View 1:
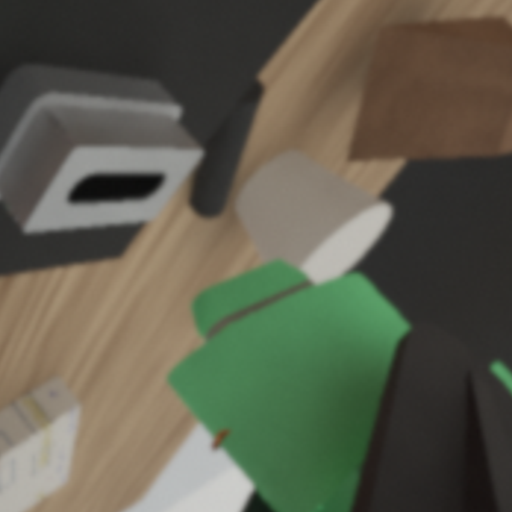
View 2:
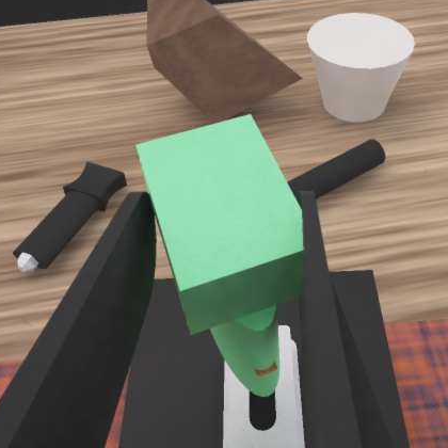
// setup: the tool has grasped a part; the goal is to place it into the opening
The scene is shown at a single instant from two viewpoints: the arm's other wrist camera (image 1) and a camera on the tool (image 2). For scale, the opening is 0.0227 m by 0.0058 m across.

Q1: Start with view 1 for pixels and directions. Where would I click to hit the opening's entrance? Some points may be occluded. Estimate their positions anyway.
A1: [119, 187]
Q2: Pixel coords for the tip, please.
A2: [237, 283]
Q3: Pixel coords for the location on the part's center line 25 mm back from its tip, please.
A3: [349, 408]
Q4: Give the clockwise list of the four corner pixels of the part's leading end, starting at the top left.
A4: [197, 291], [285, 255], [273, 275], [187, 312]
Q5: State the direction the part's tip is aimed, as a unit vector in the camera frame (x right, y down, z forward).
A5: [-0.69, -0.71, 0.17]
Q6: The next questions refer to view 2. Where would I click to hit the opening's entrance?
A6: [261, 384]
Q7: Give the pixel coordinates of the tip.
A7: [238, 327]
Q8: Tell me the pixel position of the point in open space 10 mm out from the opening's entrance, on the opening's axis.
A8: [260, 363]
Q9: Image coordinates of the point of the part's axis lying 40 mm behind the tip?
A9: [223, 217]
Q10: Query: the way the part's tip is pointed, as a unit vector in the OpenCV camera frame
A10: [0.02, 0.73, 0.68]
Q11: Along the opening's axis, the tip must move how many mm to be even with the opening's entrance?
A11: 25.9 mm
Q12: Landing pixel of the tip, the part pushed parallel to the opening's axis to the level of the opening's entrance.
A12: [242, 384]
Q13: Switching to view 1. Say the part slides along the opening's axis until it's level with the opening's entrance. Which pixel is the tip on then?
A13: [136, 164]
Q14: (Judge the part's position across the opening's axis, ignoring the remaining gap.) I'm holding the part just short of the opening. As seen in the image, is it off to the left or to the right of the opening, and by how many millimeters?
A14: To the right, 4.4 mm
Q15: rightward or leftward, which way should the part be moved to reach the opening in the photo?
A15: leftward
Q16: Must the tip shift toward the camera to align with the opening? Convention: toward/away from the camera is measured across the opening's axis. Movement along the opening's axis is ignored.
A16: no
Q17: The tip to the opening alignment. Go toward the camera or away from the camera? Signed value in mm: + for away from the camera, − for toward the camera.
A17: 2.2
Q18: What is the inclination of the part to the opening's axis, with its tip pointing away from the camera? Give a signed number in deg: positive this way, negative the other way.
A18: 3.6
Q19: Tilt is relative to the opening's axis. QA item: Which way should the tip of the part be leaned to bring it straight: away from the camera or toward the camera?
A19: The tip should be leaned 3.6° toward the camera.
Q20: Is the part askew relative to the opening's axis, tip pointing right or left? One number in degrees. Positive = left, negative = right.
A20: -0.5
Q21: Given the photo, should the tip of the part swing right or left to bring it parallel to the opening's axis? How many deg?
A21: left, 0.5°
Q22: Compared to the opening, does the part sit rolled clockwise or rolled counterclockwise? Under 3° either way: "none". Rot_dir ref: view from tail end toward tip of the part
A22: counterclockwise
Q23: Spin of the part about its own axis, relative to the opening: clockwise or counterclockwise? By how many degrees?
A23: counterclockwise, 18.0°
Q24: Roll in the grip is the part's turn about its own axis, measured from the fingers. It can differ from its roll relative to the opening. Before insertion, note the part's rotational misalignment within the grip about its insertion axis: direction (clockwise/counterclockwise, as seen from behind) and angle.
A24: Counterclockwise, 20.9°
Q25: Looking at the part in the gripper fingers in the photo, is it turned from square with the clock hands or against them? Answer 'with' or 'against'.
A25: against
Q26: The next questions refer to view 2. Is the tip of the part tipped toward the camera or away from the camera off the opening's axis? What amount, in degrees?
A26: away, 3.4°
